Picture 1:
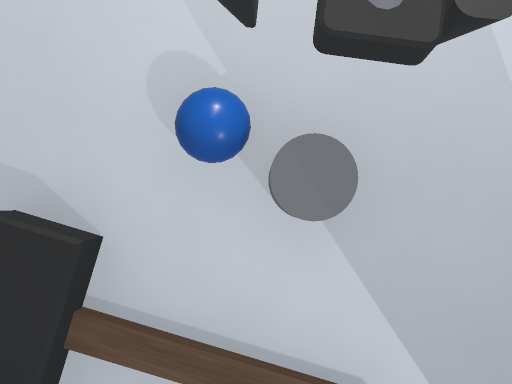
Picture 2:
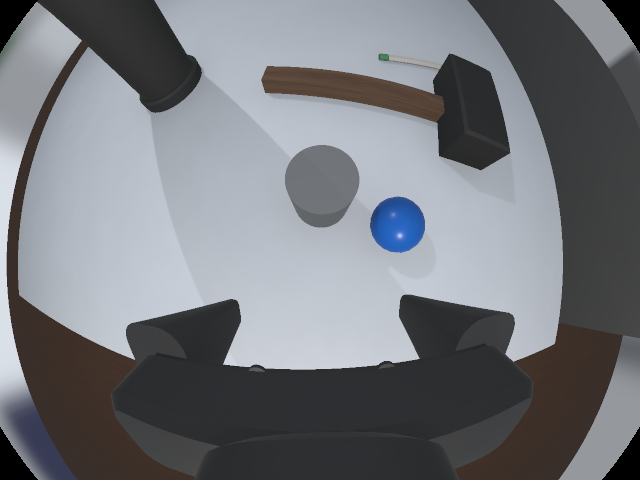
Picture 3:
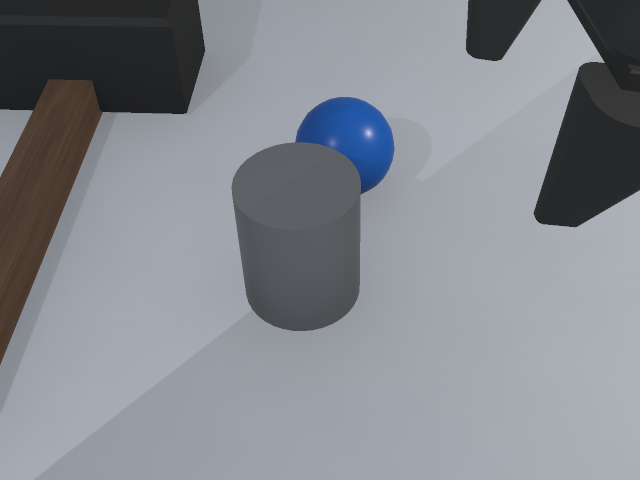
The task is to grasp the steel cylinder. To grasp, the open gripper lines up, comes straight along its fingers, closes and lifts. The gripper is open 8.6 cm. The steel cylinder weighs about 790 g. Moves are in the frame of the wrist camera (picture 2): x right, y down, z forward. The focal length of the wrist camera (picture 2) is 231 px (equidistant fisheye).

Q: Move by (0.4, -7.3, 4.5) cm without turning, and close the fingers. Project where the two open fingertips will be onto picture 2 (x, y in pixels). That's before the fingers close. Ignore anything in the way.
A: (264, 191) and (383, 189)

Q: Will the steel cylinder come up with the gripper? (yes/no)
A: yes

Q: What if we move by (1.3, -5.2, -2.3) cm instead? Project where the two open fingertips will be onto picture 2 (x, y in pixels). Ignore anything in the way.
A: (246, 207) and (443, 204)

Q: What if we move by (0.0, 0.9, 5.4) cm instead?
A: (263, 301) and (375, 298)

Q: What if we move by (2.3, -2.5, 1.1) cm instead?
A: (283, 264) and (430, 258)

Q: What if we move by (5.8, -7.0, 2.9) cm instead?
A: (343, 190) and (458, 193)

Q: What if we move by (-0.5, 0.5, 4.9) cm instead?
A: (255, 298) and (370, 295)

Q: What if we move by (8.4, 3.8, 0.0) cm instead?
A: (391, 370) and (500, 344)

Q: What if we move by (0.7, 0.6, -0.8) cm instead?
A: (248, 326) and (415, 319)

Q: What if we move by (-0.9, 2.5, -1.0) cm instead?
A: (223, 357) and (386, 357)
